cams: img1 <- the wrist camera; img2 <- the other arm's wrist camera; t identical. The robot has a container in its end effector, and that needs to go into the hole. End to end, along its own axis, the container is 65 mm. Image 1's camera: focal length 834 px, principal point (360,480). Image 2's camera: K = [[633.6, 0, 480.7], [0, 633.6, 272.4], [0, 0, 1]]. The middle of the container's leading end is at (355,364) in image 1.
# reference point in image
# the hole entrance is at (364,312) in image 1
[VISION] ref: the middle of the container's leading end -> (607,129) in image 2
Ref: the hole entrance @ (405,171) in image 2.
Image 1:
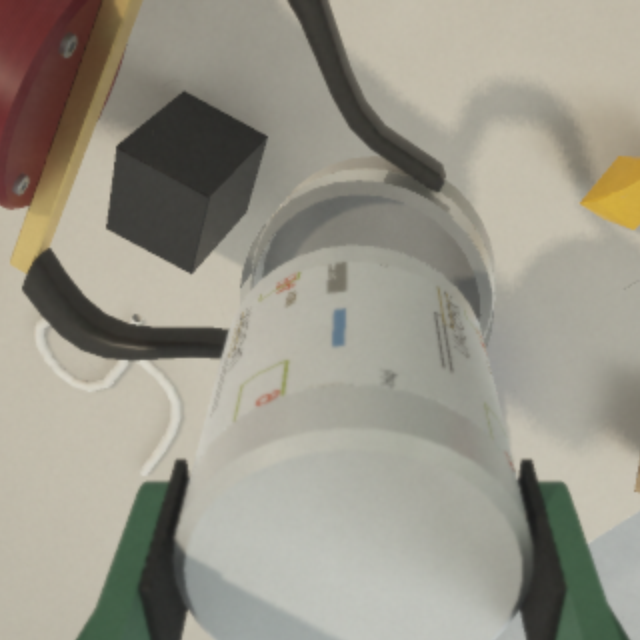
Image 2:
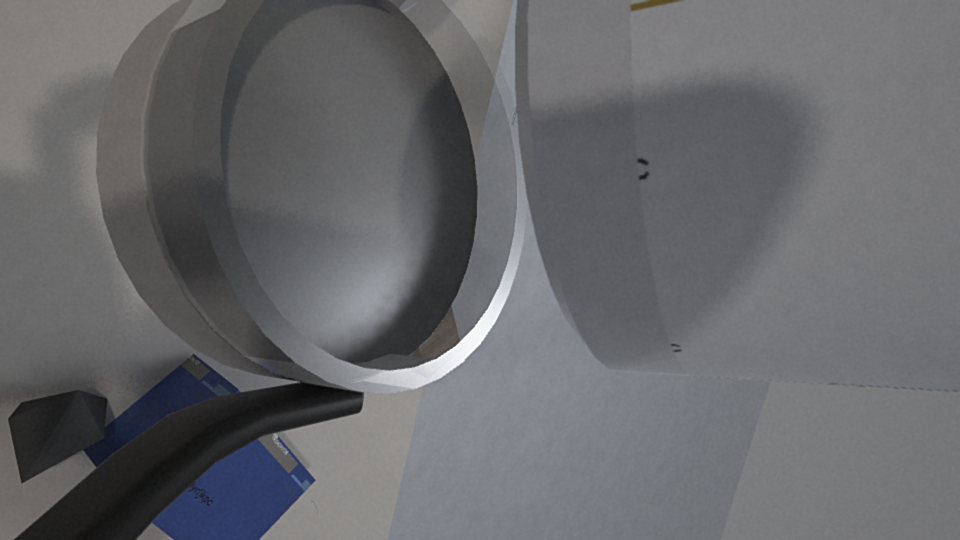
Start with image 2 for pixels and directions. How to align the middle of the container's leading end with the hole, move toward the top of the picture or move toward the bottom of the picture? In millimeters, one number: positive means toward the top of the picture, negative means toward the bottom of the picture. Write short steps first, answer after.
Leading end at (607,129), hole at (405,171)
Gap along the axis ≈ 30.4 mm
Pushed straight in, it lands at (414,159)
Its miss has a component of 10.3 px toward the top of the picture
Scale that way ≈ 7.12 px/mm
Offset = 10.3 / 7.12 = 1.4 mm
So: -1.4
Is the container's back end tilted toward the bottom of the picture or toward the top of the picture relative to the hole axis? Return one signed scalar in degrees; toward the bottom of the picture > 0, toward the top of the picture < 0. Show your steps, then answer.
Leading end at (607,129)
30 mm back along its center line: (924,91)
If it were straight, that would be at (926,80)
The difference has a component of 9.4 px toward the bottom of the picture
At about 11.51 px/mm, that's 9.4 / 11.51 = 0.8 mm
Its back end leans asin(0.8 / 30) = 2° that way, so its leading end points toward the top of the picture
So: 2
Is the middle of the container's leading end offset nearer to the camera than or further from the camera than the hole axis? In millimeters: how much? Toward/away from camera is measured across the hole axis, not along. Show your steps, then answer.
Image 2: leading end at (607,129), hole at (405,171)
Image 1: leading end at (355,364), hole at (364,312)
Let g be the gap along the axis, d the offset away from image 2's camera, and s the offset downward in image 2
s ≈ -1.4 mm
In image 2 it looks 23.5 mm out along the axis: 0.72 g + 0.69 d + 0.01 s = 23.5
In image 1 it looks 2.2 mm across the axis (right is positive): 1.0 d + 0.03 s = 2.2
Solving: g = 30.5 mm, d = 2.2 mm
So: Further, 2.2 mm
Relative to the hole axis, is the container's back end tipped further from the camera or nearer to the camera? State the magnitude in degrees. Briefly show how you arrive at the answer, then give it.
If it were straight, the container would be seen about 64° from end-on
It's seen about 74° from end-on
Its back end leans 74 - 64 = 10° further from the camera, so its leading end points nearer to the camera
So: Further, 10°
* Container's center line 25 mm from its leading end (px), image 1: (354,432)
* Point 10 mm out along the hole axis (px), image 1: (357,328)
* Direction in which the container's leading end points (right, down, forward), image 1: [0.00, -0.62, 0.79]
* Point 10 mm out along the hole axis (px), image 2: (459,163)
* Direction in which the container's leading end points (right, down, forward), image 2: [-0.88, 0.01, 0.47]
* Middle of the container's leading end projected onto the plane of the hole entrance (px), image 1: (374,310)
